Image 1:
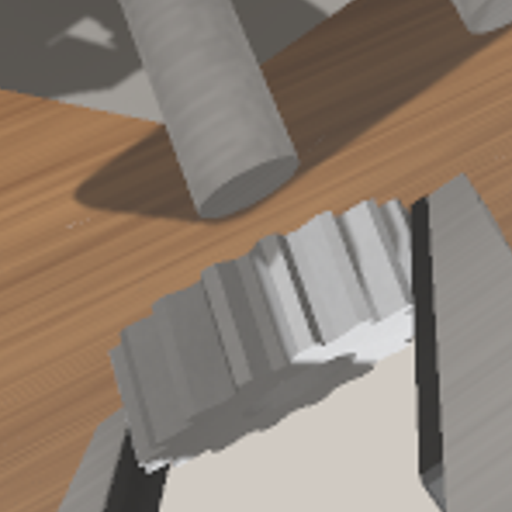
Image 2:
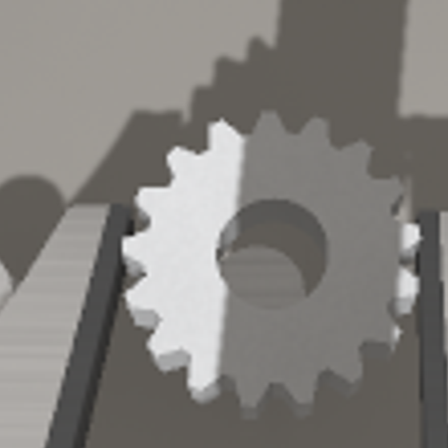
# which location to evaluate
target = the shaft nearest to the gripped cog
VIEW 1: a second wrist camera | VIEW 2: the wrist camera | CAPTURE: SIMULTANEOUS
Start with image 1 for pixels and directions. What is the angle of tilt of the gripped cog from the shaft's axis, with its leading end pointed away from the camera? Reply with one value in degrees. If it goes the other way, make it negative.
-1
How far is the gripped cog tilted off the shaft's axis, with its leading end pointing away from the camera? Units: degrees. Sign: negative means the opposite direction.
-1
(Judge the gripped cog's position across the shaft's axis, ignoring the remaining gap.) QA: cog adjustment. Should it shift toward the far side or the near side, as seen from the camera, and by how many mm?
Near side, 1.2 mm
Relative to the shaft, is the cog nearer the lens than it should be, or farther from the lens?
Farther
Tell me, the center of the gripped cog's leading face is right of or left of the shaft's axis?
Left
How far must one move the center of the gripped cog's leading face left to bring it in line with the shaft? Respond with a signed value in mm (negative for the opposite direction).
-1.9
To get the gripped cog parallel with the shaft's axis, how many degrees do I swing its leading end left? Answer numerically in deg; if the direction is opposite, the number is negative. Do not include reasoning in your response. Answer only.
+2
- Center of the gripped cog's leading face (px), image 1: (264, 281)
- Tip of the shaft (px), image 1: (249, 187)
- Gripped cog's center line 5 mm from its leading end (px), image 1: (283, 338)
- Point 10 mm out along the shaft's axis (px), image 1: (291, 293)
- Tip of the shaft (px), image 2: (255, 294)
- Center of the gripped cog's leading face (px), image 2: (273, 274)
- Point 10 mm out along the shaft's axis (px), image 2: (250, 272)
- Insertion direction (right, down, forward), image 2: [-0.03, 0.42, 0.91]
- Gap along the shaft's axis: 7.7 mm
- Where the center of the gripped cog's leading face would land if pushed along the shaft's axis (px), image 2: (276, 290)
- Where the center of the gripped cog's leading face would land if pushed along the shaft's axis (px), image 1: (232, 200)
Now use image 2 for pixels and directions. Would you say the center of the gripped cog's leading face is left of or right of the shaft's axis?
Right
